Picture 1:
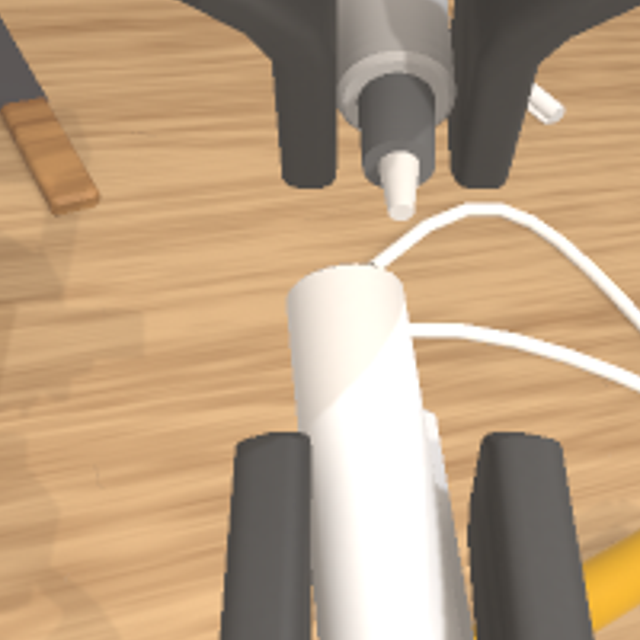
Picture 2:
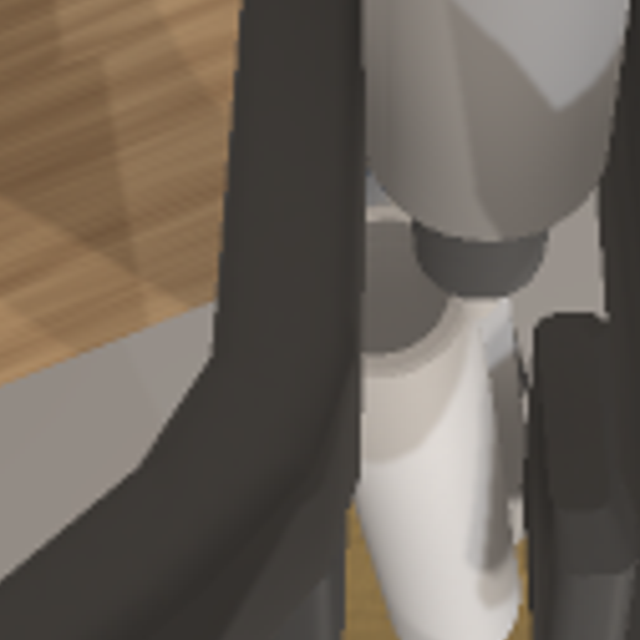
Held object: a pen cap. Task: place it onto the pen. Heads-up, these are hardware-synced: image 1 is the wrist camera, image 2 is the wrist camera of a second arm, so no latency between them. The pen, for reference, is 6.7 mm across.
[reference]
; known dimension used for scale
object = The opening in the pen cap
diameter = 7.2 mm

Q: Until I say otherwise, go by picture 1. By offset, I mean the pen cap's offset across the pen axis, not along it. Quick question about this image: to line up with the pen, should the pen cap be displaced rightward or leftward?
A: It should be displaced rightward.
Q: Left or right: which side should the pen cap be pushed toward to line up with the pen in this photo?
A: right
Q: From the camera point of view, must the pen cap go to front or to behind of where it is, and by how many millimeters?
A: To front, 3.7 mm
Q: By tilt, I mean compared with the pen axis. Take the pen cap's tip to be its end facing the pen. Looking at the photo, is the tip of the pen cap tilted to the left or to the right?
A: To the left.
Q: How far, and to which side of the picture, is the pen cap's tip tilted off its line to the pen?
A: 6° to the left
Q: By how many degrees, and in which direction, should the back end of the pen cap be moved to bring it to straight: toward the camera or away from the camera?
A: 4°, toward the camera
